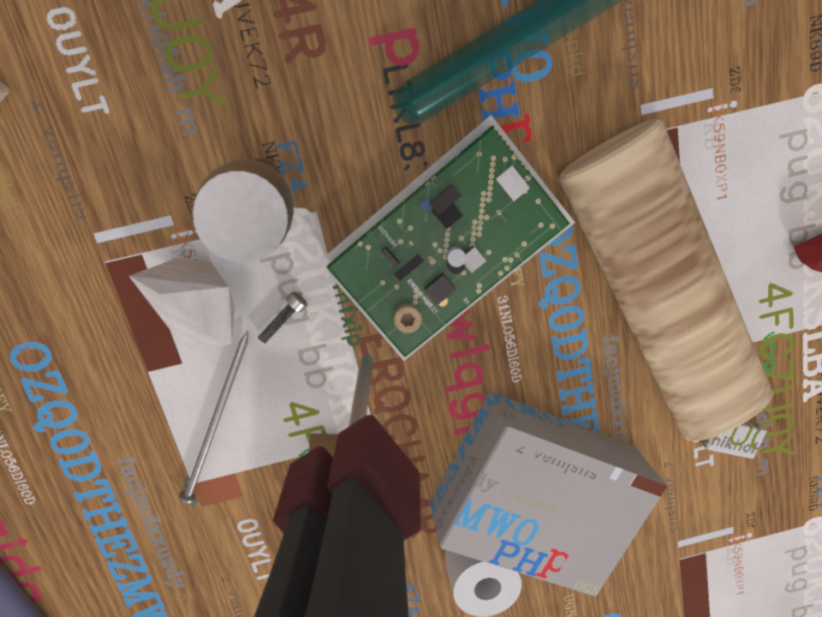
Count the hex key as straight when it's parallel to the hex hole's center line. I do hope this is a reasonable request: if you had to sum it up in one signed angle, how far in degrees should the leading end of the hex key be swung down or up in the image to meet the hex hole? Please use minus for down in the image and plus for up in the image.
-8°
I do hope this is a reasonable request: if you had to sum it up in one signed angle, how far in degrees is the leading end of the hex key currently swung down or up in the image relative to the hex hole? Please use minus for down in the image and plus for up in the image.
+8°
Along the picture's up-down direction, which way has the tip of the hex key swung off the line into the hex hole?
Upward
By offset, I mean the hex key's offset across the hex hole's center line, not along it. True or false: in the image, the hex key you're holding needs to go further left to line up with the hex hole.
False
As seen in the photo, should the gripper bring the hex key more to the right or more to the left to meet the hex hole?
It should bring it more to the right.
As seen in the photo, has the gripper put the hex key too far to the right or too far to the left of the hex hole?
It has put it too far to the left.
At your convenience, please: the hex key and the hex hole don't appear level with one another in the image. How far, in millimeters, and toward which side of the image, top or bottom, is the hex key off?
Toward the bottom, 6 mm
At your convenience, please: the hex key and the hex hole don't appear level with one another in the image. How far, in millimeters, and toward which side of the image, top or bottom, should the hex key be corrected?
Toward the top, 6 mm
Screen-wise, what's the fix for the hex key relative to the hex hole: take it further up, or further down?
Take it further up on the screen.
